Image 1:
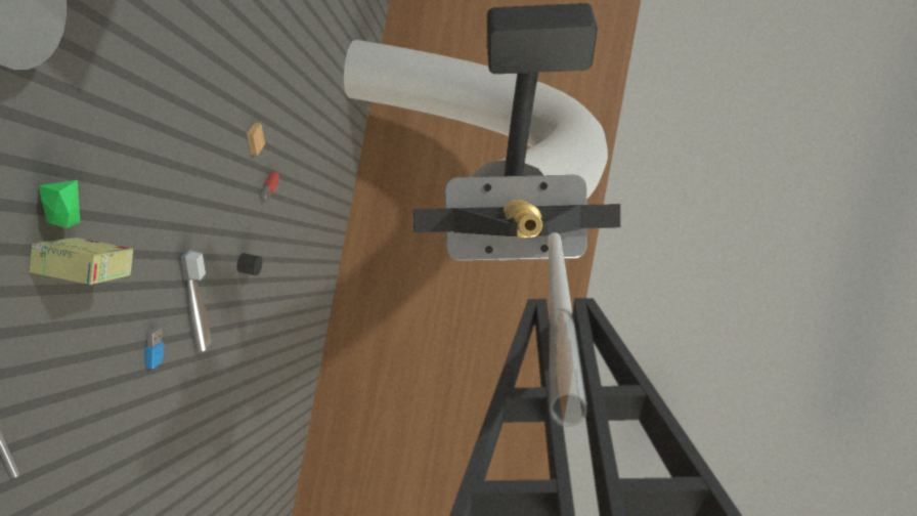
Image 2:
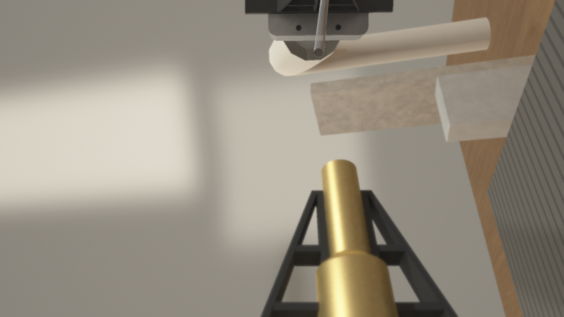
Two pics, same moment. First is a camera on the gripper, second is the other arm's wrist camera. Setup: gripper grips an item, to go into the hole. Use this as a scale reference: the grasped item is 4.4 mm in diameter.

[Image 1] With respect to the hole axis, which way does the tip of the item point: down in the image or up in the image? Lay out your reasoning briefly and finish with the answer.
Tip at (554, 238)
50 mm back along its center line: (556, 264)
If it were straight, that would be at (577, 255)
The difference has a component of 8.5 px down in the image
At about 3.61 px/mm, that's 8.5 / 3.61 = 2.4 mm
Its back end leans asin(2.4 / 50) = 3° that way, so its tip points up in the image
Final answer: Up
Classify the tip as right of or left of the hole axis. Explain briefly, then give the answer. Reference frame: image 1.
Tip at (554, 238), hole at (530, 225)
Gap along the axis ≈ 68.6 mm
Pushed straight in, it lands at (535, 224)
Its miss has a component of 5.0 px right
Scale that way ≈ 2.18 px/mm
Offset = 5.0 / 2.18 = 2.3 mm
Final answer: Right
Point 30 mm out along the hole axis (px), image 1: (537, 230)
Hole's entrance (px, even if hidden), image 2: (338, 170)
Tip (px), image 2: (318, 52)
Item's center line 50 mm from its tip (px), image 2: (324, 5)
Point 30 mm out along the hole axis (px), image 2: (331, 109)
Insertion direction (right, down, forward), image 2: [-0.01, 0.71, -0.70]
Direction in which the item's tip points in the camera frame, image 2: [-0.12, 0.68, -0.72]
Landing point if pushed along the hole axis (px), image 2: (331, 170)
